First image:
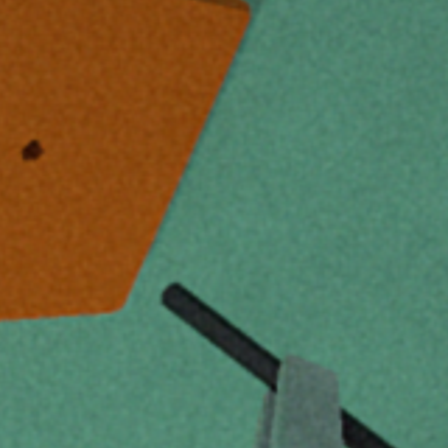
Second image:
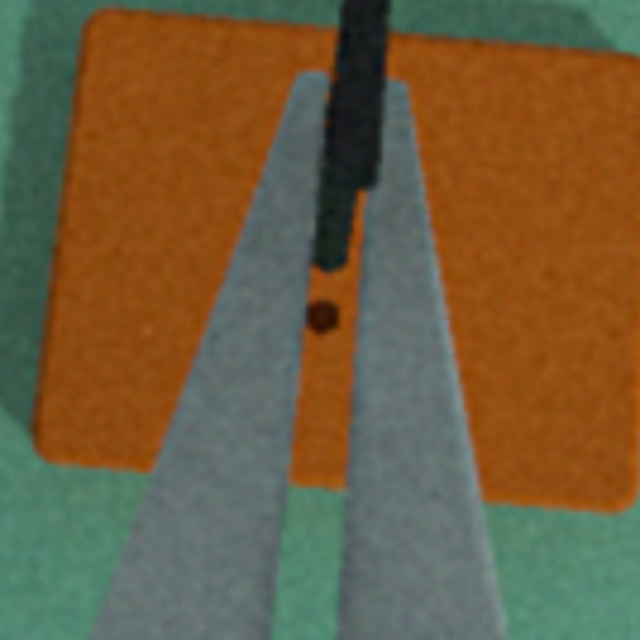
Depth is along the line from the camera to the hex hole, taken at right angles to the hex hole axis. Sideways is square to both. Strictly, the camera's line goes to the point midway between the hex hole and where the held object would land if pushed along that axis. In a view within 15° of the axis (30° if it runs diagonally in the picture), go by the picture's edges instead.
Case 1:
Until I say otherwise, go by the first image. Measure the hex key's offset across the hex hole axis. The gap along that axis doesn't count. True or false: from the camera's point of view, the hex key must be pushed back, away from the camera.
False
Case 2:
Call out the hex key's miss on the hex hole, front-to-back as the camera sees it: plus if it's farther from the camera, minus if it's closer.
+2 mm
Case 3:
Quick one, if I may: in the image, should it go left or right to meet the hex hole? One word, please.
left
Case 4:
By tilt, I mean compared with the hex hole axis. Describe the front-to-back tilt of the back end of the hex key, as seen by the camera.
Leaning away from the camera
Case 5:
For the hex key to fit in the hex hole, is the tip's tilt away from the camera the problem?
No
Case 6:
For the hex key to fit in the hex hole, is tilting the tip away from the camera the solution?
Yes
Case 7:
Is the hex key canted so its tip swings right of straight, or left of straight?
Left
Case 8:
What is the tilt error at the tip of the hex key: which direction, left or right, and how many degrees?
Left, 12°
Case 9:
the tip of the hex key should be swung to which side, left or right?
right
